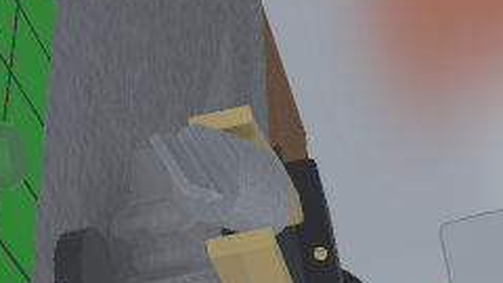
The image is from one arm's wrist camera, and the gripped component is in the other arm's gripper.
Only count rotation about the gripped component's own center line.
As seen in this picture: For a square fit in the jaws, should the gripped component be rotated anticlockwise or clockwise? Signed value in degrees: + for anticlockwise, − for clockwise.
-26
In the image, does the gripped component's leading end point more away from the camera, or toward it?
toward
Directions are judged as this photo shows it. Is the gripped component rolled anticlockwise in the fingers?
yes
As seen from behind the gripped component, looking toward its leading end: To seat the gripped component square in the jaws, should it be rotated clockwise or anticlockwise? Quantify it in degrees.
anticlockwise, 26°
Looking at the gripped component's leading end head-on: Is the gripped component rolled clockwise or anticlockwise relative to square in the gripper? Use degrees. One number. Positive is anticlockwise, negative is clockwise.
26
